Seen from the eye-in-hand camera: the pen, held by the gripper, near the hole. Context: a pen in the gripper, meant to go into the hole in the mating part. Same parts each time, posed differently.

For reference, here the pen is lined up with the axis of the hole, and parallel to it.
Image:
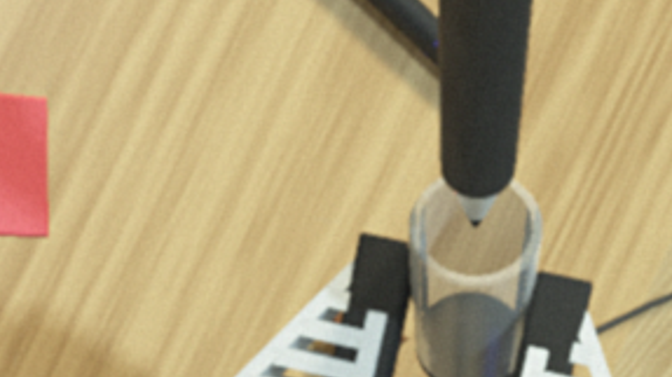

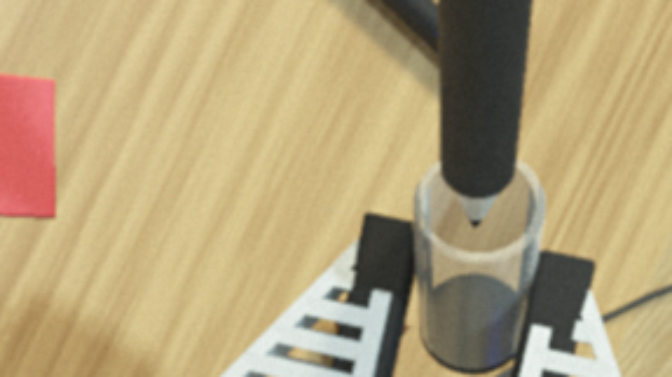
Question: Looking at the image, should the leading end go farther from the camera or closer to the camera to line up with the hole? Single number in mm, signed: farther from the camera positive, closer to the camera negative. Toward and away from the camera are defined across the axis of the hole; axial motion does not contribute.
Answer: 4.0
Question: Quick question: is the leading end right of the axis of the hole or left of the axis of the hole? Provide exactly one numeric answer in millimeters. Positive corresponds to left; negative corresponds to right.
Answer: 0.4
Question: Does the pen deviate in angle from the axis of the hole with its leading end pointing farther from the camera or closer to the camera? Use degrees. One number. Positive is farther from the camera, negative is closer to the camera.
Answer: 0
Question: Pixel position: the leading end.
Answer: (475, 224)
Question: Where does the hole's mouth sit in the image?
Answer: (479, 203)

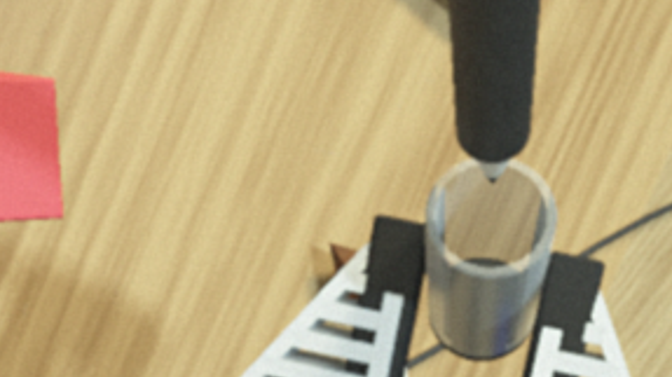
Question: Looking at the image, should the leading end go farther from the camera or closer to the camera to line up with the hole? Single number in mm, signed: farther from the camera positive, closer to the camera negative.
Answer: -4.5
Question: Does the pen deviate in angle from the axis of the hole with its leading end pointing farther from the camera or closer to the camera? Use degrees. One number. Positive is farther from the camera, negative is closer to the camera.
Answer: 0
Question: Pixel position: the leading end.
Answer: (492, 180)
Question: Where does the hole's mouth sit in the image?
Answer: (490, 215)

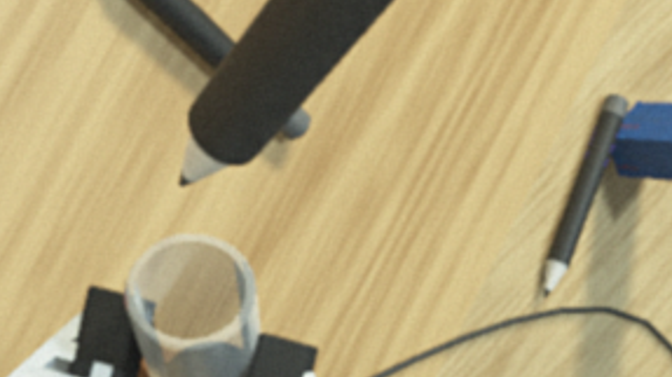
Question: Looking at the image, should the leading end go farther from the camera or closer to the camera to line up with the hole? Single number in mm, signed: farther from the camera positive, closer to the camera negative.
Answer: -6.3
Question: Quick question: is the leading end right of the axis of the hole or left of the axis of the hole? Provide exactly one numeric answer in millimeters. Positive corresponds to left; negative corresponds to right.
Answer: -1.9
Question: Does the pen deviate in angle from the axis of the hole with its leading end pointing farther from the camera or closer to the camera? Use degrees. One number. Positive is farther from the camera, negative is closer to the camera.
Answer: 8
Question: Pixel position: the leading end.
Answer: (181, 184)
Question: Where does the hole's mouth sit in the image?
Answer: (190, 289)

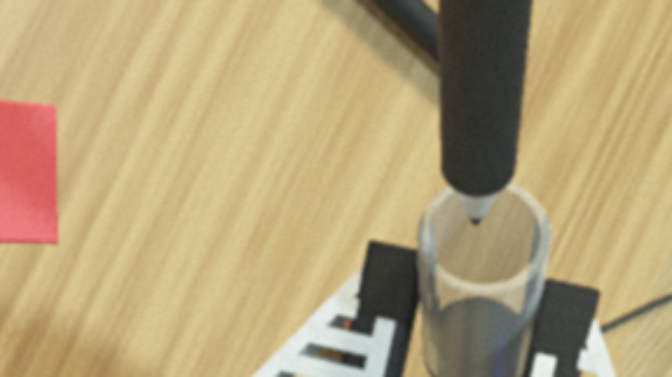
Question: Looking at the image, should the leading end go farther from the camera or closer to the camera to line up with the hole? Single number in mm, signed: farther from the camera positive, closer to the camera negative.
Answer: -1.0
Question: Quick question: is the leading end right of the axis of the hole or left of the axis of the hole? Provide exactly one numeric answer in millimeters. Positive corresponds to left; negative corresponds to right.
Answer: 1.3
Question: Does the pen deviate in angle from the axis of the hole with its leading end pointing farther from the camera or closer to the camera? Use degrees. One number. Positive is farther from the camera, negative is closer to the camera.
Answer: 0
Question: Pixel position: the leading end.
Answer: (475, 222)
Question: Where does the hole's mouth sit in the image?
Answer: (484, 233)

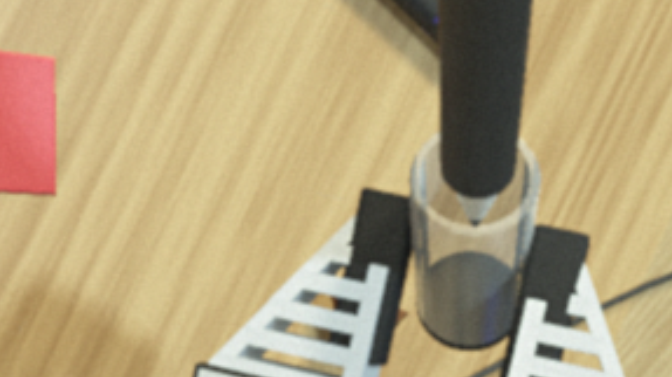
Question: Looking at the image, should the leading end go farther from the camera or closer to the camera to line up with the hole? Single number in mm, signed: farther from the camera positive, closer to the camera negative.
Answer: 8.7
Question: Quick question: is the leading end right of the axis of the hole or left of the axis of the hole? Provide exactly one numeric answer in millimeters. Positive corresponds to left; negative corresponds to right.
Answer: -0.4
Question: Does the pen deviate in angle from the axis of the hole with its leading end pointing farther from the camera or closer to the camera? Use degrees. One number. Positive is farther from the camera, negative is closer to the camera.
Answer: 0
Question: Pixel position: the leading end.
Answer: (475, 224)
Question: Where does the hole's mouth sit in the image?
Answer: (474, 176)

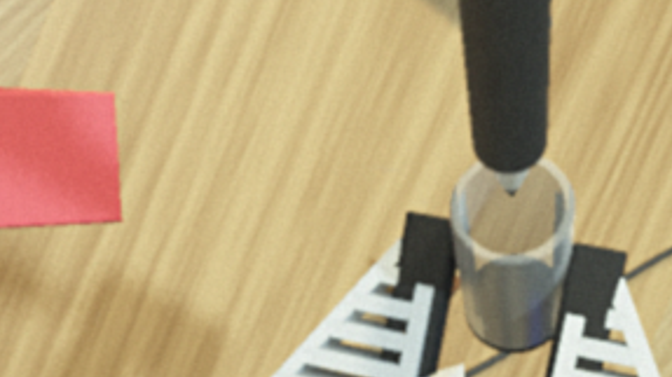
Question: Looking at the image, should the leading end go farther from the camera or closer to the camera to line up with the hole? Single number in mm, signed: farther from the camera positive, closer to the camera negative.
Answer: 3.2
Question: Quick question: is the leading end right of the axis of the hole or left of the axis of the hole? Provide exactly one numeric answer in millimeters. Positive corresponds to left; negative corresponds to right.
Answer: 0.0
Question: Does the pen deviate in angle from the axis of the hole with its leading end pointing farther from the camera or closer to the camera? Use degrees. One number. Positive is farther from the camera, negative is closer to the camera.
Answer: 0
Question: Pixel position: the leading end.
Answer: (511, 193)
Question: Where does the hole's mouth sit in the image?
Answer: (511, 205)

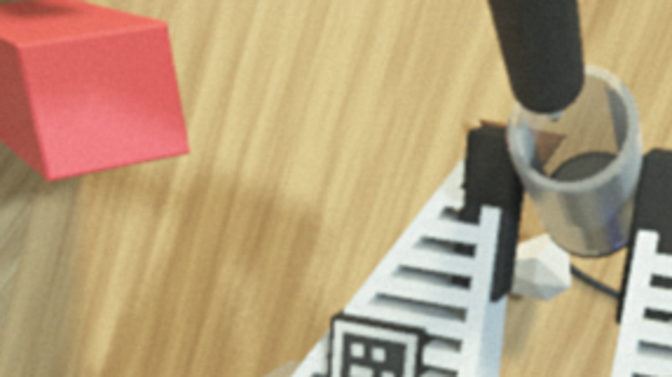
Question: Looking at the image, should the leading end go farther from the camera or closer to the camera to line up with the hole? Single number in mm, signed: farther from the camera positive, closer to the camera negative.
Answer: -1.4
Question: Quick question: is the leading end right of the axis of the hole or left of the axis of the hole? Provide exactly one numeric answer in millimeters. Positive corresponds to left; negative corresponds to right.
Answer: 2.0
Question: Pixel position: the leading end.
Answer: (554, 118)
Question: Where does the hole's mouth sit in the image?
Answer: (571, 127)
